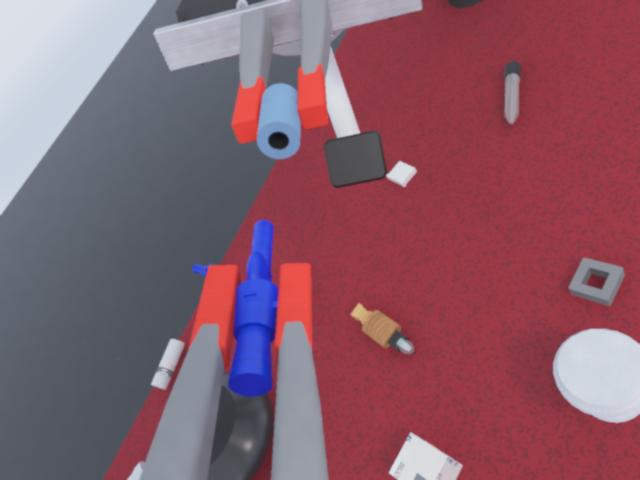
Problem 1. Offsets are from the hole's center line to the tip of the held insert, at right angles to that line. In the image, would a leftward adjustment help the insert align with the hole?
No
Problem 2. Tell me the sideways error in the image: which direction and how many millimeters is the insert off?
Left, 2 mm
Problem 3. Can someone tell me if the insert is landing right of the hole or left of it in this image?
It's landing left of it.
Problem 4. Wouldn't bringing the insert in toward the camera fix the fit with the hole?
Yes
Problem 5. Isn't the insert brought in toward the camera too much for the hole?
No
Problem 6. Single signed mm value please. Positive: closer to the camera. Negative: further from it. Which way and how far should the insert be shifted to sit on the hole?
20
